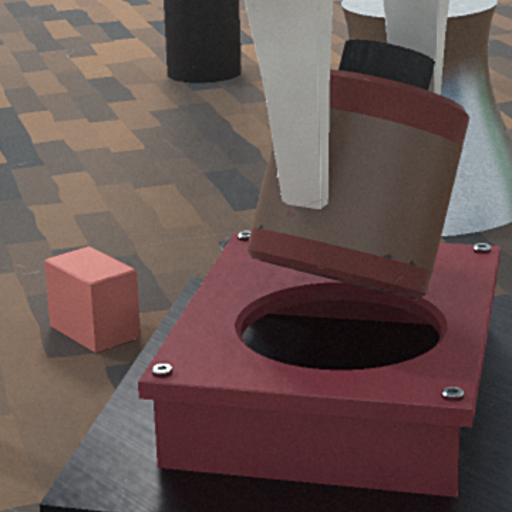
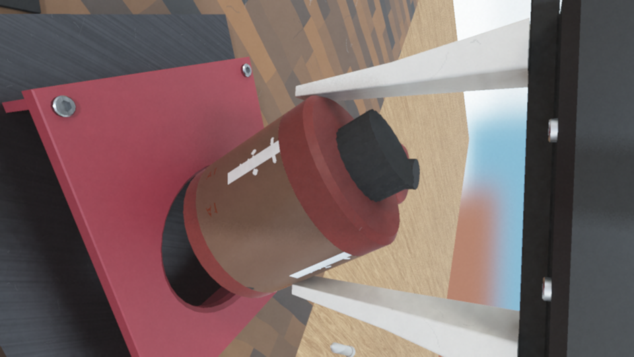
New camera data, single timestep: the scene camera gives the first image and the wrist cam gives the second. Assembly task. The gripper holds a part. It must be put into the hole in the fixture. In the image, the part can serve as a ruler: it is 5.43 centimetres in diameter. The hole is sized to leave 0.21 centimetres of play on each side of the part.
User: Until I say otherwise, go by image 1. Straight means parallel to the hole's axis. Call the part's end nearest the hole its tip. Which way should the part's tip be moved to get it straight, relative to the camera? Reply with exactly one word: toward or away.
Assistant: away

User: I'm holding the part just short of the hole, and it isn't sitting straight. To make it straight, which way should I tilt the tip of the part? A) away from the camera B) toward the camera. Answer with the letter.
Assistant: A

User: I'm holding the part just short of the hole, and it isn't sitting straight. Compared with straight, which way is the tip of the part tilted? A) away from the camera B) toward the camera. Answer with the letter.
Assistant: B

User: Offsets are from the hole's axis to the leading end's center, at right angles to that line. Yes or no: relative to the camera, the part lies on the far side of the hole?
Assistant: Yes

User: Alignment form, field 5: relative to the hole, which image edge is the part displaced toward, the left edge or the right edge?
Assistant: Left edge

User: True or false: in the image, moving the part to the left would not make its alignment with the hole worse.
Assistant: False

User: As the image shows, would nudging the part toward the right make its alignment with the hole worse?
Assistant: No

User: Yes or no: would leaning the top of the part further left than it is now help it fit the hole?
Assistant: yes
